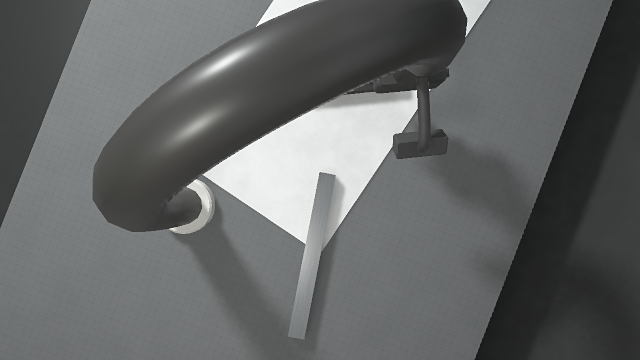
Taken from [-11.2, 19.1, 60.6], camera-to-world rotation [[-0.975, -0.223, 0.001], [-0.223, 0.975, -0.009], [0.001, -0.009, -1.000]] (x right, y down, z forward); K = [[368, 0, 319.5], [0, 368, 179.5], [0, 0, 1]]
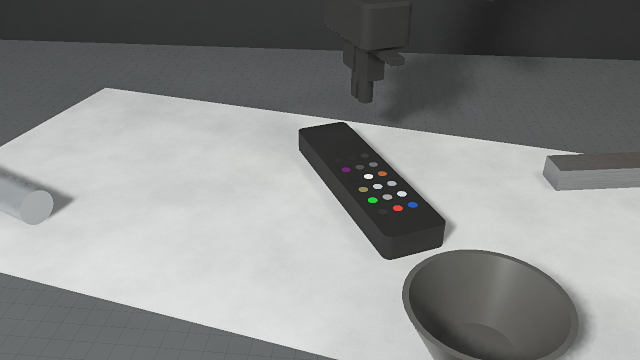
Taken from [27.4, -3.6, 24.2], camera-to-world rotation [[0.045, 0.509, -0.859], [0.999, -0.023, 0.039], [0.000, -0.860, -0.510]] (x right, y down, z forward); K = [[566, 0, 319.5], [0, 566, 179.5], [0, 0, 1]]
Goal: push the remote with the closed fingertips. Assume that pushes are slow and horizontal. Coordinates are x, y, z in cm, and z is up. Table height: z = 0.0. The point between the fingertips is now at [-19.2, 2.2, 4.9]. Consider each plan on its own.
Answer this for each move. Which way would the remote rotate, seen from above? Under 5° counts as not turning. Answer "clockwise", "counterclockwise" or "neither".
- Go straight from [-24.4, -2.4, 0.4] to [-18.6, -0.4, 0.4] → neither
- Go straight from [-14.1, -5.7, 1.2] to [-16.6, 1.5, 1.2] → clockwise
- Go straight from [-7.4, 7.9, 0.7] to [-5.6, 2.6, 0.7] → clockwise
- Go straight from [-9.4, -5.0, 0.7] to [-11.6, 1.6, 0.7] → neither
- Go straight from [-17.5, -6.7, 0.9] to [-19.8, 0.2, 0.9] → clockwise
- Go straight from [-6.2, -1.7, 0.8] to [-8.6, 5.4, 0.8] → counterclockwise
